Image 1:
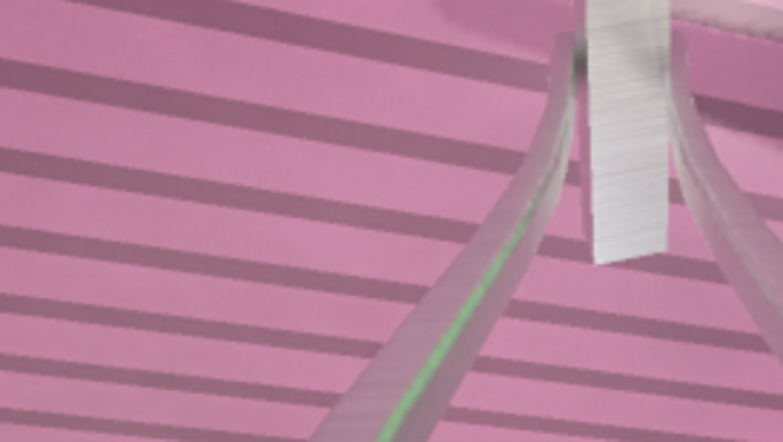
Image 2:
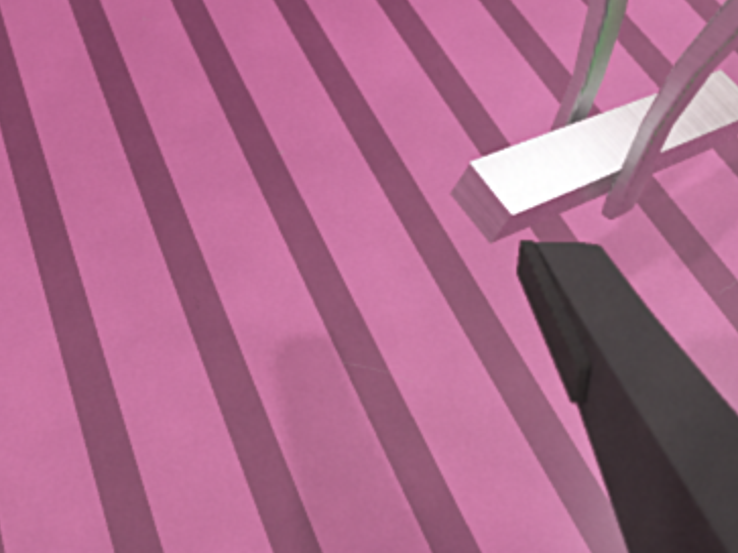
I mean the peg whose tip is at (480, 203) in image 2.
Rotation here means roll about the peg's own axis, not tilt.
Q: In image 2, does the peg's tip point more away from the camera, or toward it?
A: Toward
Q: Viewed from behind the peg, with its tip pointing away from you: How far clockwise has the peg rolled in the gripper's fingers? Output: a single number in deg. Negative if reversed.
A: -14
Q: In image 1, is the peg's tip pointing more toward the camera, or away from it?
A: Away
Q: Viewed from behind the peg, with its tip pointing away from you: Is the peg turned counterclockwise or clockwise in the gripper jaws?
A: Counterclockwise
